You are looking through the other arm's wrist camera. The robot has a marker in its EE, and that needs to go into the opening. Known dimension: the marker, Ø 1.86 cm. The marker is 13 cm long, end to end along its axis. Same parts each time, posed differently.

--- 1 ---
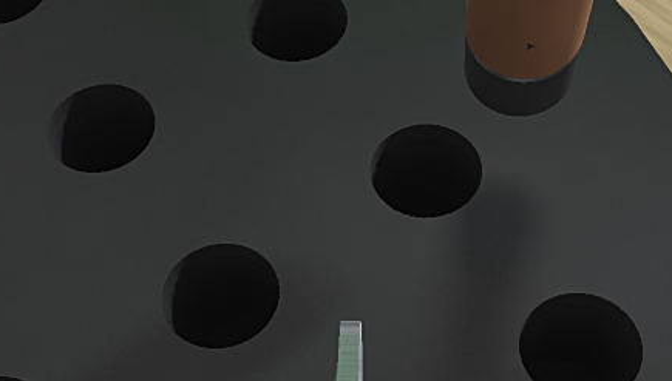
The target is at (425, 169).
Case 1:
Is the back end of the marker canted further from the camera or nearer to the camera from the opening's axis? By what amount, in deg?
10° nearer
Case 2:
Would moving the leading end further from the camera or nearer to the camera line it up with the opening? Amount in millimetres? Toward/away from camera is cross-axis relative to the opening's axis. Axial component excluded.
6.2 mm nearer
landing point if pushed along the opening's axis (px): (506, 149)
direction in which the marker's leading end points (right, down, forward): [0.06, 0.22, 0.97]
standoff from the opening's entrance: 22.2 mm

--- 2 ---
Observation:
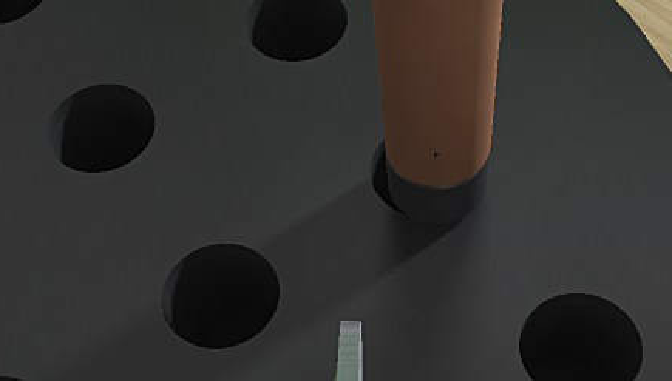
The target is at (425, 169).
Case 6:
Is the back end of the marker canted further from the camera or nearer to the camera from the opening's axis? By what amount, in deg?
0°
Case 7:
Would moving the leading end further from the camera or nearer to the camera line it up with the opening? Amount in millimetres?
3.7 mm further
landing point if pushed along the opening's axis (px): (437, 186)
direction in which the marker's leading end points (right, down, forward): [0.05, 0.39, 0.92]
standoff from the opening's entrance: 0.8 mm

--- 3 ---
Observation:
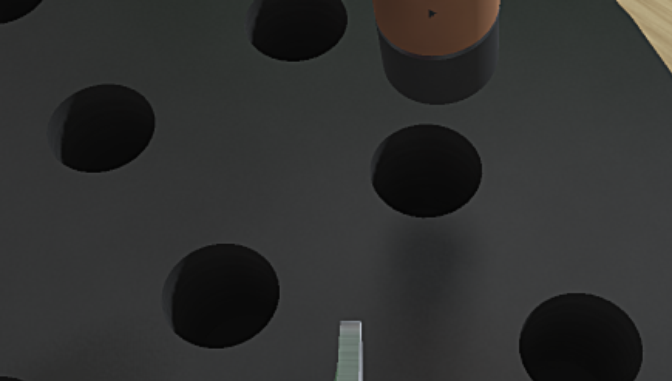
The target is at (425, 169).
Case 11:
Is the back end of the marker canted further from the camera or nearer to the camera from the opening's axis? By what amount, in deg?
4° nearer
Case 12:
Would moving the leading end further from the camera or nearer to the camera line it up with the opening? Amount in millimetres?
0.4 mm nearer
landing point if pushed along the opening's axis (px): (436, 168)
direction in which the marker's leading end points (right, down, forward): [0.10, 0.33, 0.94]
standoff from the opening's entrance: 29.6 mm
